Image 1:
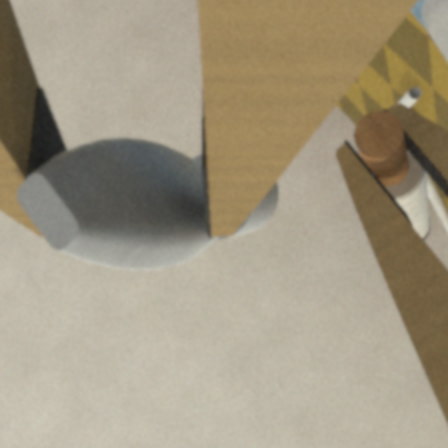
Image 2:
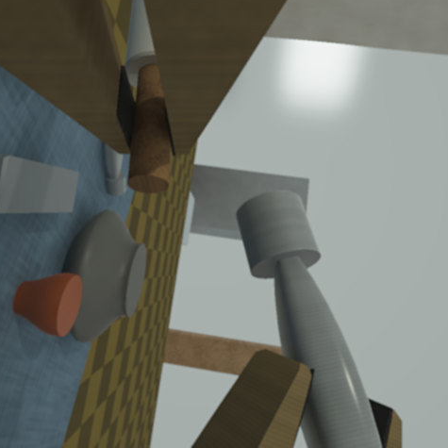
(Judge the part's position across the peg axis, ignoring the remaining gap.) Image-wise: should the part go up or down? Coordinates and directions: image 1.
Up
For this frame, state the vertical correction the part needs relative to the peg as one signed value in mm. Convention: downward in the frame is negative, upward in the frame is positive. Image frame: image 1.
+9.7 mm
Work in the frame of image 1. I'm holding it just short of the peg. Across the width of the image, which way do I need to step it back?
To the right.
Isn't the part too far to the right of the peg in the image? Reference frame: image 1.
No
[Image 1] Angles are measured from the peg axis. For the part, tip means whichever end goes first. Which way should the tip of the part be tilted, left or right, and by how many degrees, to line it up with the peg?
Left, 5 degrees
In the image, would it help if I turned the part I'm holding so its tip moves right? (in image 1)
No
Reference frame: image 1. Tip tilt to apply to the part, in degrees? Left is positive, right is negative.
+5°
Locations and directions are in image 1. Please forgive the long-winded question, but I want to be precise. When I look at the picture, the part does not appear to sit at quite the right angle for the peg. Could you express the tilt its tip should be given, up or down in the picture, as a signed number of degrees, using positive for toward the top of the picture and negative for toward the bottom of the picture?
-11°
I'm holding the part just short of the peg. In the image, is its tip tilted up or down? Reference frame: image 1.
Up
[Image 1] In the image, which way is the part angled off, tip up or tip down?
Tip up
